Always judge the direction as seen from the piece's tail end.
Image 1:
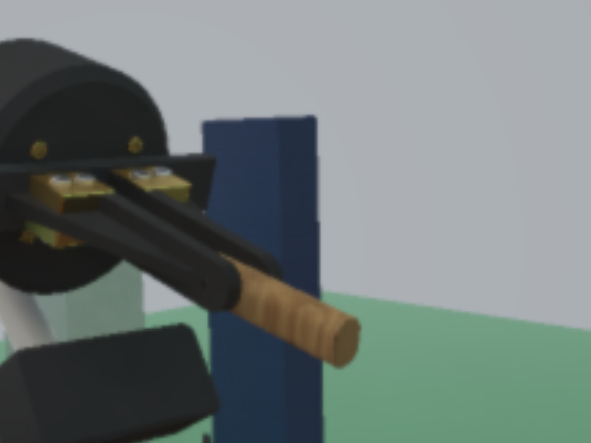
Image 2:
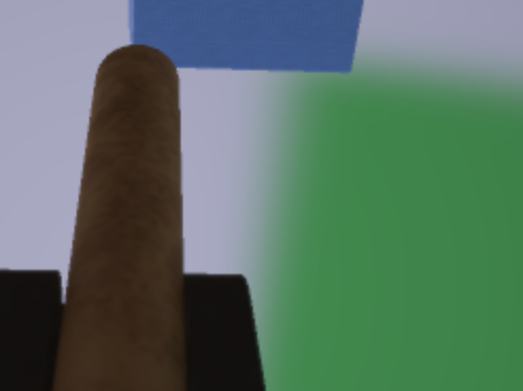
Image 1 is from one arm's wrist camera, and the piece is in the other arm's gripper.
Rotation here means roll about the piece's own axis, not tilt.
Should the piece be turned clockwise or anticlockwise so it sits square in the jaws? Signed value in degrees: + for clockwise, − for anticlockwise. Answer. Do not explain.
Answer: -8
